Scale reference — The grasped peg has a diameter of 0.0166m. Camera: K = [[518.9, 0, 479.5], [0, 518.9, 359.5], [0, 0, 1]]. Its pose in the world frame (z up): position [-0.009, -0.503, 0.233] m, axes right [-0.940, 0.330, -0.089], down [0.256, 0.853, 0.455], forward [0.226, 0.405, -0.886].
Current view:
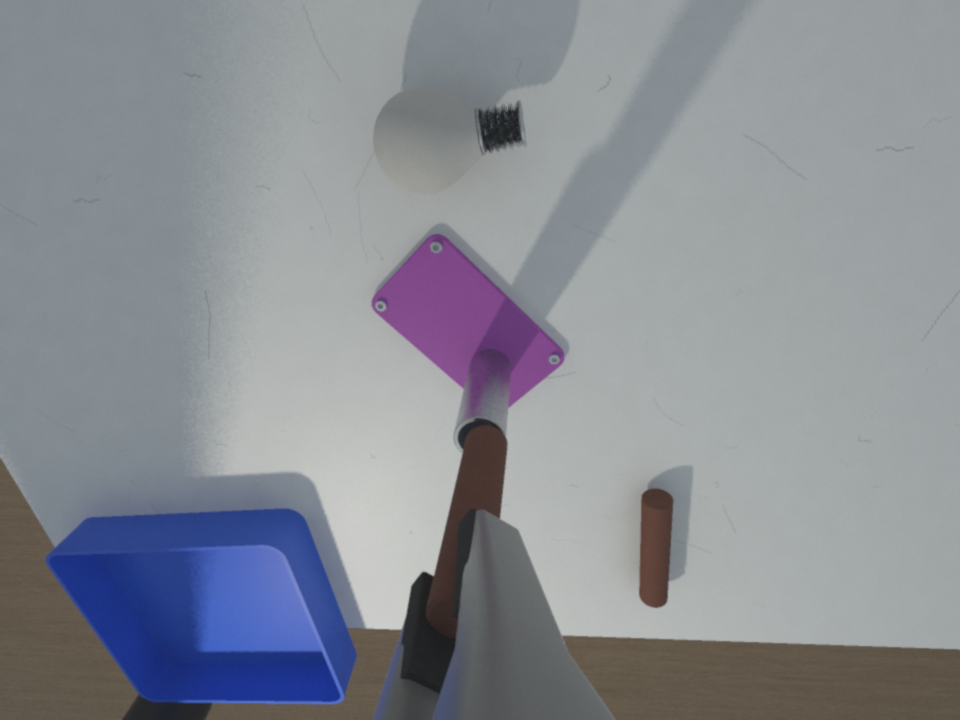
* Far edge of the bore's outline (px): (477,456)
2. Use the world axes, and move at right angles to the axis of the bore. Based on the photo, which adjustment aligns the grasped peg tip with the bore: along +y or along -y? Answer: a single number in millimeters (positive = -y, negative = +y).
0
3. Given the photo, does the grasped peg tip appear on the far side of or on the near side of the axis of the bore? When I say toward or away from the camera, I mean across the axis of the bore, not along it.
Near side
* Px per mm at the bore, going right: 2.5
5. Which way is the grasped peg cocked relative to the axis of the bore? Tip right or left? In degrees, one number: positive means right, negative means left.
1.3
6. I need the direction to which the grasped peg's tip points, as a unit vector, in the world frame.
[-0.01, 0.03, -1.00]
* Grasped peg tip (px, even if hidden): (486,442)
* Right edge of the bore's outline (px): (501,442)
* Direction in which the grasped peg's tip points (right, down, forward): [0.11, -0.43, 0.89]
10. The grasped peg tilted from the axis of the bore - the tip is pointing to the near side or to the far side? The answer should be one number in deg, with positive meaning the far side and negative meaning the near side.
1.2
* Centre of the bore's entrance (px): (479,439)
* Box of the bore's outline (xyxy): [457, 421, 501, 456]
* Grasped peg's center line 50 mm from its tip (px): (470,536)
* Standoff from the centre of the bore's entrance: 2 mm
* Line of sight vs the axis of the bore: 36.2°
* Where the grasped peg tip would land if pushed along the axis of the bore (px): (487,438)
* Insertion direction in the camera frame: [0.09, -0.45, 0.89]
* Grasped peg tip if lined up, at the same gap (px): (478,443)
